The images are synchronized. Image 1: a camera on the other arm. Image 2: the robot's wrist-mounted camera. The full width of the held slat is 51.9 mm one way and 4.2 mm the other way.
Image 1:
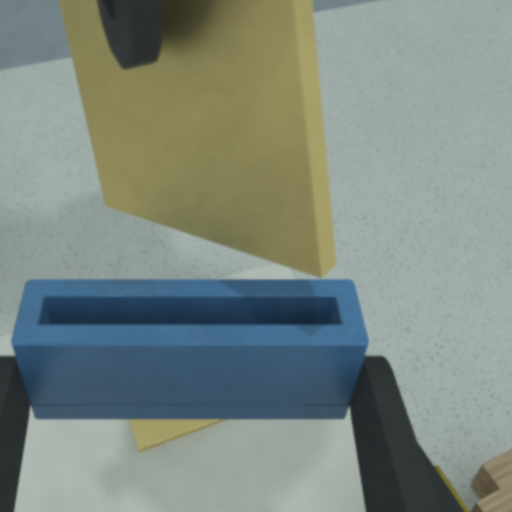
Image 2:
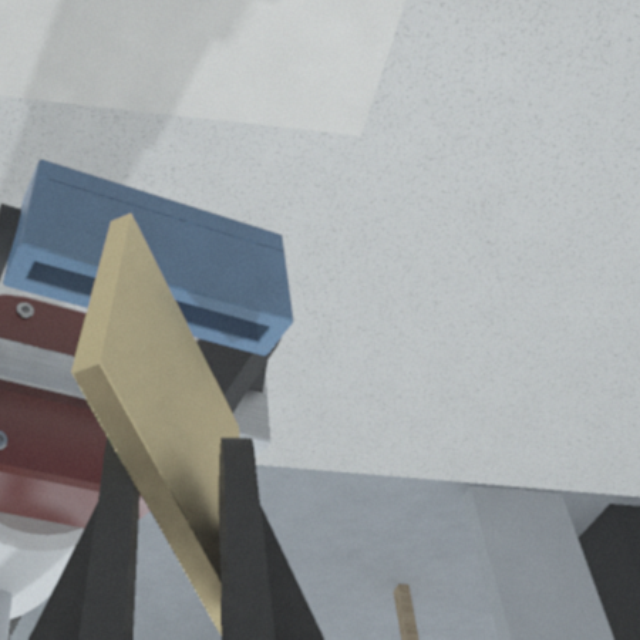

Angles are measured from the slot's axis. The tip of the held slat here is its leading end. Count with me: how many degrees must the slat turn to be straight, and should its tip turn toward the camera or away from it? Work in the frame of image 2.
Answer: 20.8 degrees, toward the camera.
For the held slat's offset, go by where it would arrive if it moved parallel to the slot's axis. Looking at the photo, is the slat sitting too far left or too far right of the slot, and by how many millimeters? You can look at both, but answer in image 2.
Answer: Too far right, 5.4 mm
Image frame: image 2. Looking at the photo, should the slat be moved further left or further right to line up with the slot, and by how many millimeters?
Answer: Further left, 5.4 mm
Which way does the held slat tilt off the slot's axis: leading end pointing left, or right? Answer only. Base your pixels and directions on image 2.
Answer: right
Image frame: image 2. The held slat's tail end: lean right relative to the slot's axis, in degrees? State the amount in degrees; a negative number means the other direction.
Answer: -1.6
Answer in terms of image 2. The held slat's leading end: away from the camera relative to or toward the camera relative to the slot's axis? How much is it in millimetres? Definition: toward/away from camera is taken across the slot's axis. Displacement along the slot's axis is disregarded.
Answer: toward, 6.9 mm
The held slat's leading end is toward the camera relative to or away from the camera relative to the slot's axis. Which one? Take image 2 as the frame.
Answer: toward
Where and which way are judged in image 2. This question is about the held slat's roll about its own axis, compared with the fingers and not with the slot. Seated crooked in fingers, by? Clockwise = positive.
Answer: -24.7°
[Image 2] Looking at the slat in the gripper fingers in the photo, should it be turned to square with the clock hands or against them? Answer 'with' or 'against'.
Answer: with
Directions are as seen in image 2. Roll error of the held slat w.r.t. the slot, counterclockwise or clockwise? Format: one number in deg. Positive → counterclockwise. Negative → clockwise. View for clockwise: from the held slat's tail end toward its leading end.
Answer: -42.4
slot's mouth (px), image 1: [190, 309]
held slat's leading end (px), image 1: [204, 232]
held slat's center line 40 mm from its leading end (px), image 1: [166, 9]
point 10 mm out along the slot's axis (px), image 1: [190, 273]
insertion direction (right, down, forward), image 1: [0.00, 0.78, 0.62]
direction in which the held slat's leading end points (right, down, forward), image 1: [0.16, 0.93, 0.33]
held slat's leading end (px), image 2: [177, 328]
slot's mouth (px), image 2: [151, 304]
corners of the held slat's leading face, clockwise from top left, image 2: [111, 220], [131, 212], [238, 426], [220, 432]
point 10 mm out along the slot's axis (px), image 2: [150, 343]
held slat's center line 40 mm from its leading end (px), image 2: [170, 477]
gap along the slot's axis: 11.2 mm
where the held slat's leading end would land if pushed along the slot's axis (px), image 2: [178, 283]
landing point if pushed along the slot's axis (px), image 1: [203, 272]
